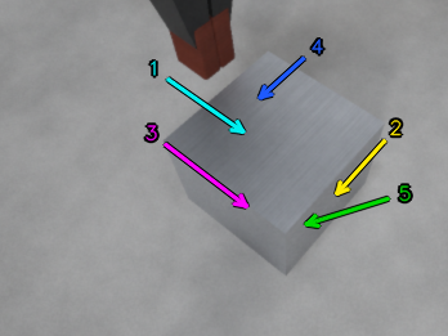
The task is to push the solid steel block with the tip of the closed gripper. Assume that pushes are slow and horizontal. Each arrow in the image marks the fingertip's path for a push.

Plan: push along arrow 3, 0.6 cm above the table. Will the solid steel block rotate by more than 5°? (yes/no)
yes
